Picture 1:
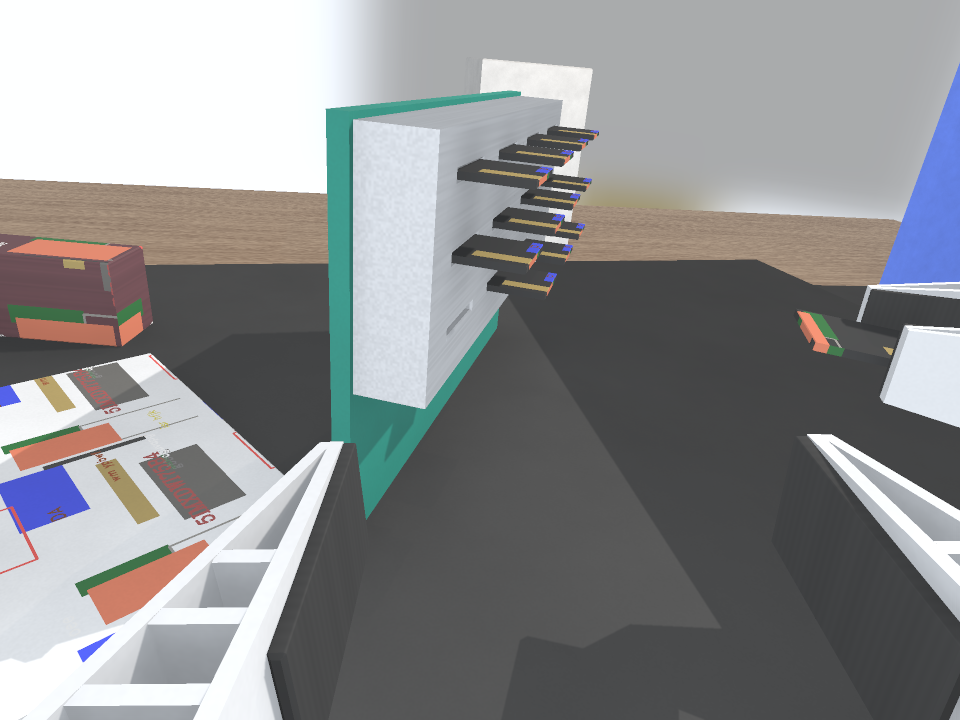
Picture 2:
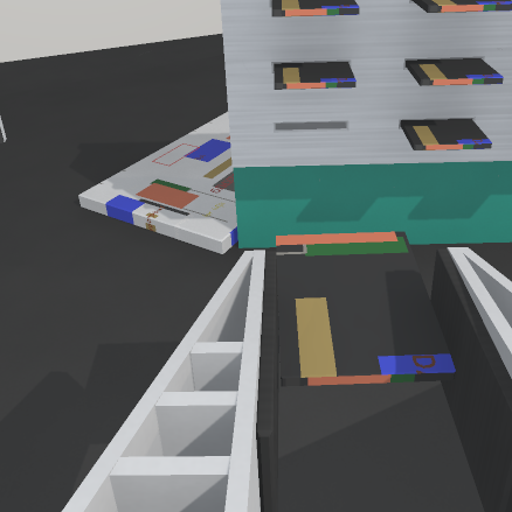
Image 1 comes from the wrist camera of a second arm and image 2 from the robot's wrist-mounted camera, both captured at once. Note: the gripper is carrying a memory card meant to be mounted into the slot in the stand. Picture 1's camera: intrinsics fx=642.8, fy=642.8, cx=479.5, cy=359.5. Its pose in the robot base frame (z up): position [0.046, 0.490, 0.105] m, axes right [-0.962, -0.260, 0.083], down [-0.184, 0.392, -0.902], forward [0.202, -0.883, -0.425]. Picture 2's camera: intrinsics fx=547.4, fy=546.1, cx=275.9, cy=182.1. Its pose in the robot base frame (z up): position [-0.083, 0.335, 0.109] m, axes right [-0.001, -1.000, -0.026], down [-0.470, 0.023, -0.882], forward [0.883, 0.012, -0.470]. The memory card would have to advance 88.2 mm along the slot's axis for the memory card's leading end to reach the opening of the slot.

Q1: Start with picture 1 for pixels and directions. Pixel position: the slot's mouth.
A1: (460,319)

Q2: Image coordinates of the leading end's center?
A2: (803,328)

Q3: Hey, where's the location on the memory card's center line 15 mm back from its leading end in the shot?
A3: (867,341)

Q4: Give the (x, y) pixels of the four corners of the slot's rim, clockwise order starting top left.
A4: (472,301), (471,309), (446,338), (447,330)

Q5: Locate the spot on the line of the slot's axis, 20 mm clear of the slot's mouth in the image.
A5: (528,331)

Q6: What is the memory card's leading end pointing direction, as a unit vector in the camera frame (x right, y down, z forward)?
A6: [-0.96, -0.23, 0.16]

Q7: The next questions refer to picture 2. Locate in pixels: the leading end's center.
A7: (340,237)

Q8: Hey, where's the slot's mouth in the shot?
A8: (311,126)

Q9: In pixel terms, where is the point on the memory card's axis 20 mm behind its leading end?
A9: (355,315)

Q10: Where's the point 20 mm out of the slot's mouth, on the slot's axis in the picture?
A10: (314,151)

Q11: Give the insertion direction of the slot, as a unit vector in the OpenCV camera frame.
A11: [0.00, -0.47, 0.88]

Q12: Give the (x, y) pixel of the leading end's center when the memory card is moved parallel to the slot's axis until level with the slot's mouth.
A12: (312,88)

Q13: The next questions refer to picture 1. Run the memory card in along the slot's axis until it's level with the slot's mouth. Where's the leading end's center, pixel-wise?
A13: (464,272)

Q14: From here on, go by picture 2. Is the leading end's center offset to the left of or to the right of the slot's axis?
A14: right

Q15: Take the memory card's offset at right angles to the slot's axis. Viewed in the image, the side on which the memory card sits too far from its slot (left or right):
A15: Right

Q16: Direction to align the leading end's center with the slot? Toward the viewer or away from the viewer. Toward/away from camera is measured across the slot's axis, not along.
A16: away

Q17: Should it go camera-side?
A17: No.

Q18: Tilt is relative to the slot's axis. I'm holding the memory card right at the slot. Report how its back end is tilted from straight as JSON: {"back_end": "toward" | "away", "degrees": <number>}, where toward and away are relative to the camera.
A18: {"back_end": "away", "degrees": 4}

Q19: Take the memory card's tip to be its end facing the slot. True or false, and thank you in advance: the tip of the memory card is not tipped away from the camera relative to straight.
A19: True

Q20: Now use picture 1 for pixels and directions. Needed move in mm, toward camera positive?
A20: -4.4 mm
